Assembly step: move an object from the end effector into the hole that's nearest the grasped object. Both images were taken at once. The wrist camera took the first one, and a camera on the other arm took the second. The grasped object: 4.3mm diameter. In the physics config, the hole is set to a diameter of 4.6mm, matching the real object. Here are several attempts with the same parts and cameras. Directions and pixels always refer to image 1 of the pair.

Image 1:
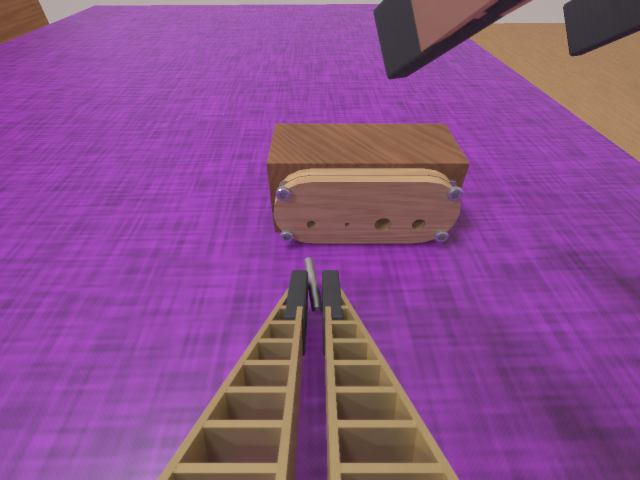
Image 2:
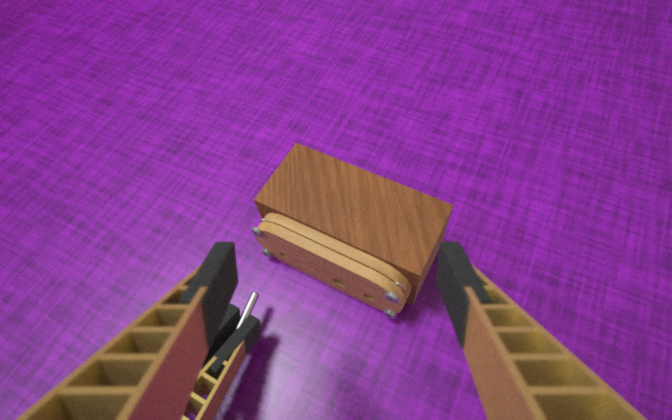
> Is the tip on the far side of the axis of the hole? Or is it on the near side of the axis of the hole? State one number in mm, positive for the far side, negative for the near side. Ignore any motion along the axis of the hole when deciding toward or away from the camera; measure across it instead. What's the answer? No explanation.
-1.5

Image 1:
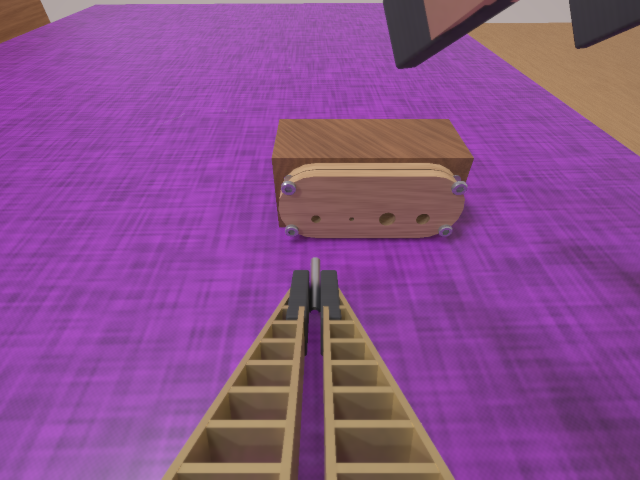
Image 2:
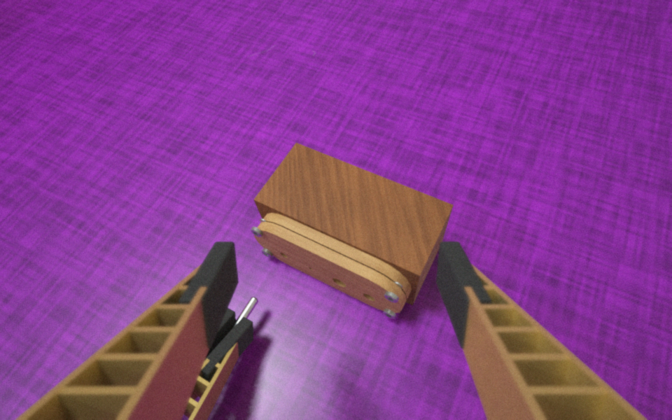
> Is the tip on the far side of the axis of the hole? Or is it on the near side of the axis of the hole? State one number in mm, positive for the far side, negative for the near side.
0.0

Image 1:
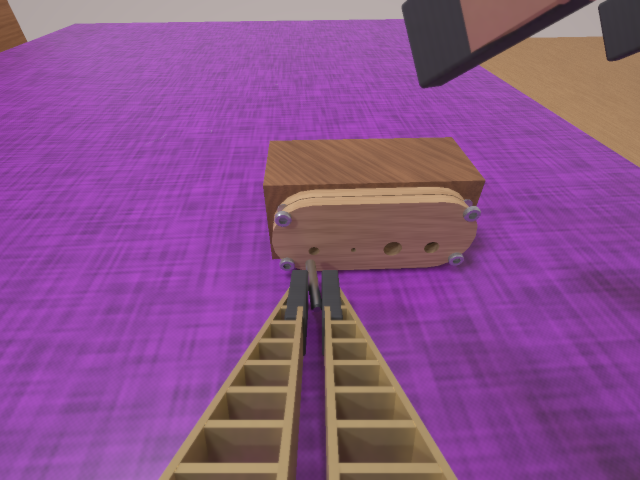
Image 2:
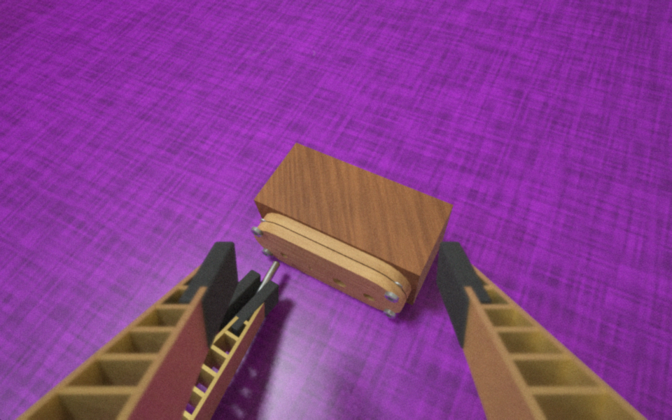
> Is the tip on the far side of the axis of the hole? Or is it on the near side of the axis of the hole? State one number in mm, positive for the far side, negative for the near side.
2.2

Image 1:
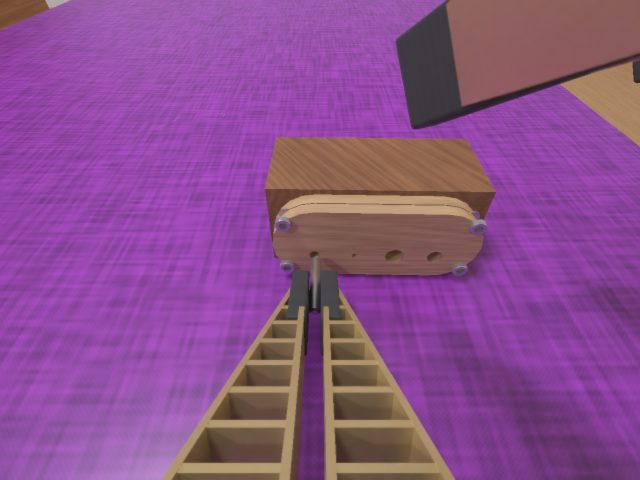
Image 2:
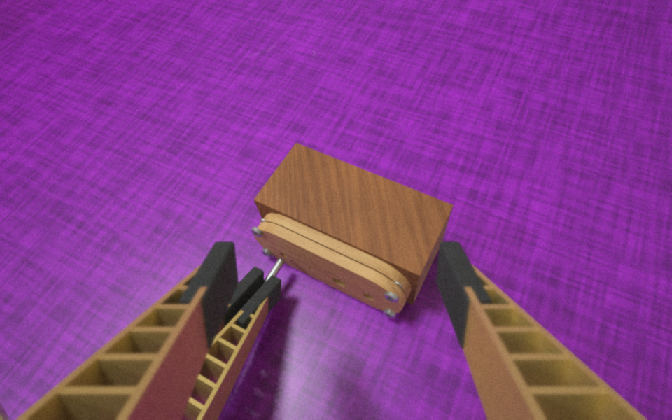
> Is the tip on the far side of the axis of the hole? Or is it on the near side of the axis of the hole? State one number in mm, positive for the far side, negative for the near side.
-0.8
